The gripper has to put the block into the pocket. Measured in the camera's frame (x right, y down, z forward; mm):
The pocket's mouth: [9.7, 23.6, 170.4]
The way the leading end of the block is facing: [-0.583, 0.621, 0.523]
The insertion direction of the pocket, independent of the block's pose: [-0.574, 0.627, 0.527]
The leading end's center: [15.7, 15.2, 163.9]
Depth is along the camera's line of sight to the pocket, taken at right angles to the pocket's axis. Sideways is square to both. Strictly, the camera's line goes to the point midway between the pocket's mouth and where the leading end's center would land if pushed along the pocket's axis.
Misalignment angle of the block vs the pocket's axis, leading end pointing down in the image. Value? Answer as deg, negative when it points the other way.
-1
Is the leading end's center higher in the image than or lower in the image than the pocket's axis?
Higher
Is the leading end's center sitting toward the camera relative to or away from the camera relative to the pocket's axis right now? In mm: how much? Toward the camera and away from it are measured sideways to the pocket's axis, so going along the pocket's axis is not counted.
Toward, 0.3 mm
